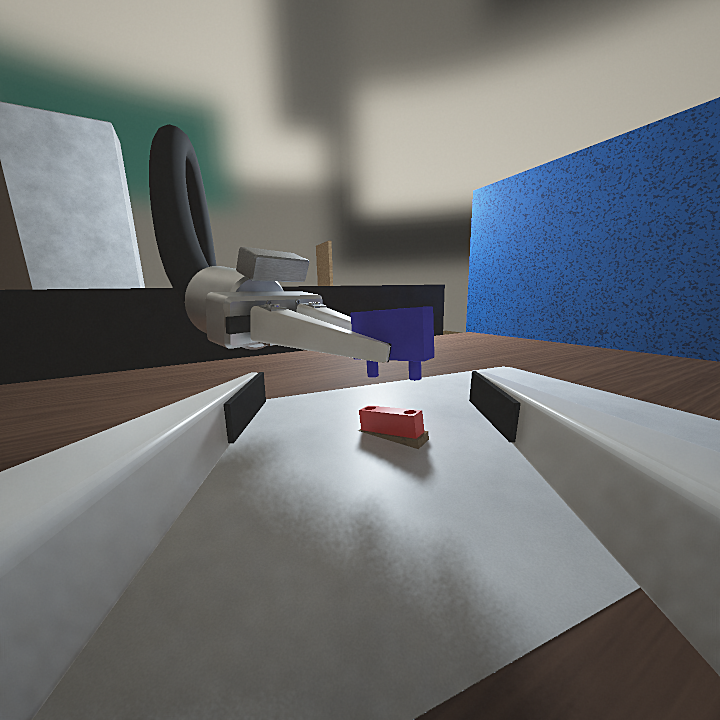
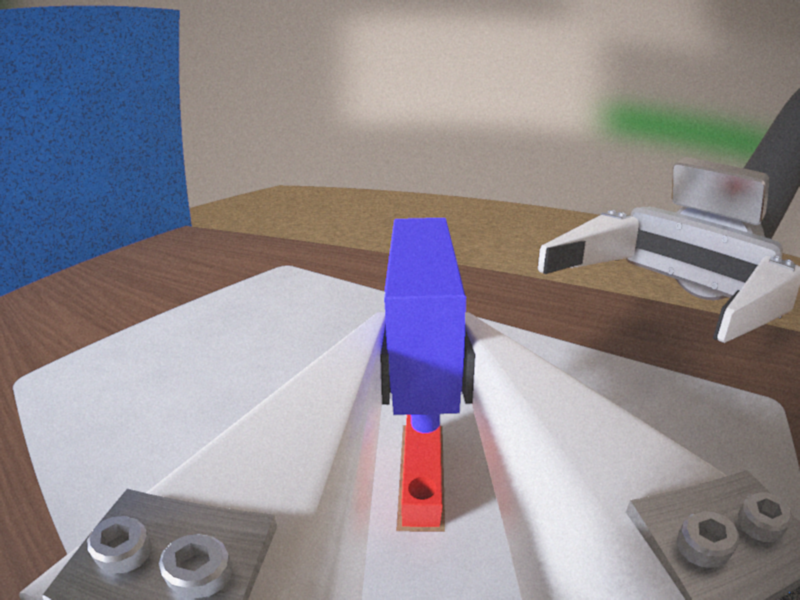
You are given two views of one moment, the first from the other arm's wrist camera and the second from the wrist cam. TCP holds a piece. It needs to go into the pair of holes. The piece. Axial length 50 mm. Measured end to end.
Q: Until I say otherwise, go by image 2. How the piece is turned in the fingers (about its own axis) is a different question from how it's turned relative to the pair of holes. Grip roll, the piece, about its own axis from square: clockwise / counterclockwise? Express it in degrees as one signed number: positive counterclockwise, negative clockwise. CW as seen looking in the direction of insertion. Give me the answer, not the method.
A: -1
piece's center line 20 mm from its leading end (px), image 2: [423, 337]
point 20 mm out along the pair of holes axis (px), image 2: [424, 411]

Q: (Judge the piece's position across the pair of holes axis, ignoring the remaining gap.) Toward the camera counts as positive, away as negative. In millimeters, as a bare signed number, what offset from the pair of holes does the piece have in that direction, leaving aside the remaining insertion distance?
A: -7

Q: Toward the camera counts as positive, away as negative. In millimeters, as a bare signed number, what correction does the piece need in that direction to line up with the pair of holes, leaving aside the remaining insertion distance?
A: 7

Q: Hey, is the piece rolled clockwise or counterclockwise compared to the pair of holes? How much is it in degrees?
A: counterclockwise, 2°

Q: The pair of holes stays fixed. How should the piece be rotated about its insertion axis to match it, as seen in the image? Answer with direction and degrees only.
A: clockwise 2 degrees
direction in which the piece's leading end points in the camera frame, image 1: [0.07, 0.99, 0.14]

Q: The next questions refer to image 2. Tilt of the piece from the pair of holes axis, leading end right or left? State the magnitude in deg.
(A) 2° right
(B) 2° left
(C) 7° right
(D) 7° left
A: A

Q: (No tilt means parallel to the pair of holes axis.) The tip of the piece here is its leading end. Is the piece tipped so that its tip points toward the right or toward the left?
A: Its tip points toward the right.
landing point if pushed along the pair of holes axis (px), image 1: [396, 410]
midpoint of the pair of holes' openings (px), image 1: [389, 410]

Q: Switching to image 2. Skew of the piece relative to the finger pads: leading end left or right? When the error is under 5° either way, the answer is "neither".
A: neither
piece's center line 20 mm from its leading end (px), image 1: [391, 350]
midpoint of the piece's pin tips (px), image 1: [393, 378]
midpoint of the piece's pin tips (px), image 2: [424, 386]
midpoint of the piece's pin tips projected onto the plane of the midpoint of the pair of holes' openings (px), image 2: [423, 434]
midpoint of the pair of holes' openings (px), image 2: [422, 448]

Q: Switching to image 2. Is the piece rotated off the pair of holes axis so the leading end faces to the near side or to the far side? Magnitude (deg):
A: near side, 3°

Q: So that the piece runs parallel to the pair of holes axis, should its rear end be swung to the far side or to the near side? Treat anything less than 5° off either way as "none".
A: none
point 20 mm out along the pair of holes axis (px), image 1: [386, 384]
